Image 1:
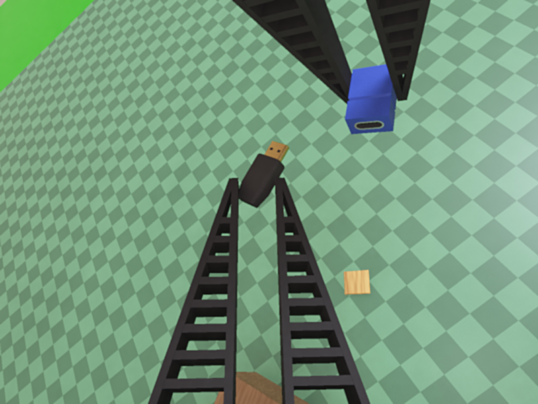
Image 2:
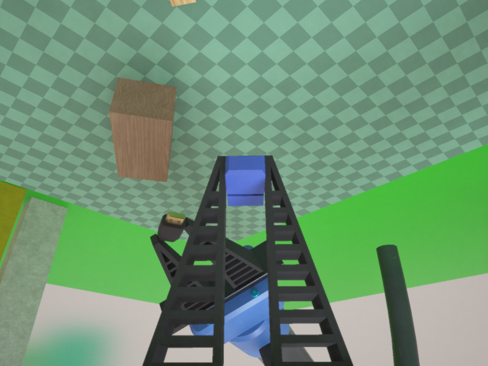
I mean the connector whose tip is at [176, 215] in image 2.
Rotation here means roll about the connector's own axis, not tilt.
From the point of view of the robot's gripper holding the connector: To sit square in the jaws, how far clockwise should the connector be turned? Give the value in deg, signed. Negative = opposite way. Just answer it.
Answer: 34.1
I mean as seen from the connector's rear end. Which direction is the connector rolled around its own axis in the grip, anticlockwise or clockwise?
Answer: anticlockwise
